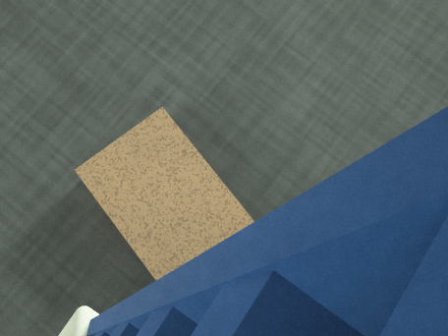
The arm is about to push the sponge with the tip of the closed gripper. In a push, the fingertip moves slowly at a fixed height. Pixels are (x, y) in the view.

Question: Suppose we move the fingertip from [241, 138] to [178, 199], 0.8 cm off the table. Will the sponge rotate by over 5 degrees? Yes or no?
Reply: No
